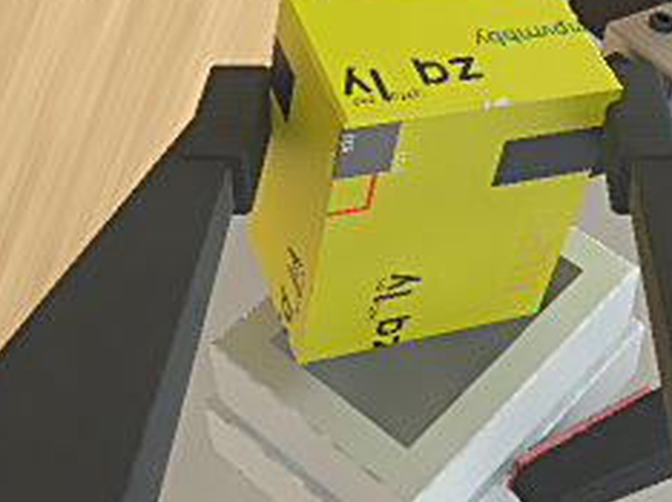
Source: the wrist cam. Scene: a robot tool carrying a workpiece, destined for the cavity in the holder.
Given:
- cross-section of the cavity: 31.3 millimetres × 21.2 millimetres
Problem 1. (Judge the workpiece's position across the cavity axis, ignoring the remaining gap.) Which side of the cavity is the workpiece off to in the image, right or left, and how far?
Left, 4 mm

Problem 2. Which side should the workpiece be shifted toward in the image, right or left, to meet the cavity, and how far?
Right, 4 mm

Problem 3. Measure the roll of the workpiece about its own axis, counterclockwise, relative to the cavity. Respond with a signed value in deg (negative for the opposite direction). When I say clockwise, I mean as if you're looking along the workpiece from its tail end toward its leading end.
-27.5

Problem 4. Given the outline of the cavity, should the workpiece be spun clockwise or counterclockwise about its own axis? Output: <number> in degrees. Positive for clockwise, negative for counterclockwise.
-27.5

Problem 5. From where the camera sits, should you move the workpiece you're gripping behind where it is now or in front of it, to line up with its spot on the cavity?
In front

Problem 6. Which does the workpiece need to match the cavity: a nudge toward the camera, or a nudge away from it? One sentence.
It needs a nudge toward the camera.

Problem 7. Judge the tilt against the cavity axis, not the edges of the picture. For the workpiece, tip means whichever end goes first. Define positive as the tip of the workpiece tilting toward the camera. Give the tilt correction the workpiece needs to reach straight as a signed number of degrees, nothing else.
-3.6

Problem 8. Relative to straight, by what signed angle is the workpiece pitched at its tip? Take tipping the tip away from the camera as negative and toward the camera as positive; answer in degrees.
+3.6°

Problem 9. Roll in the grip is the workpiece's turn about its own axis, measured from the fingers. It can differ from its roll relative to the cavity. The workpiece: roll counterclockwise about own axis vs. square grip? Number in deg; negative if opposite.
22.9

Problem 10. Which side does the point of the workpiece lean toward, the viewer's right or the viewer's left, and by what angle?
The viewer's left, 10.7°
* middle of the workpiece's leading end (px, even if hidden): (391, 276)
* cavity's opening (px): (429, 304)
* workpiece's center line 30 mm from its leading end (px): (440, 86)
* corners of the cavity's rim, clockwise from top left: (268, 340), (448, 180), (583, 270), (408, 450)
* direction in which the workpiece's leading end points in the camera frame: [-0.20, 0.70, 0.69]
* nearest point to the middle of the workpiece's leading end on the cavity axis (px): (429, 287)
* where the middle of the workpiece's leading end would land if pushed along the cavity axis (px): (392, 293)
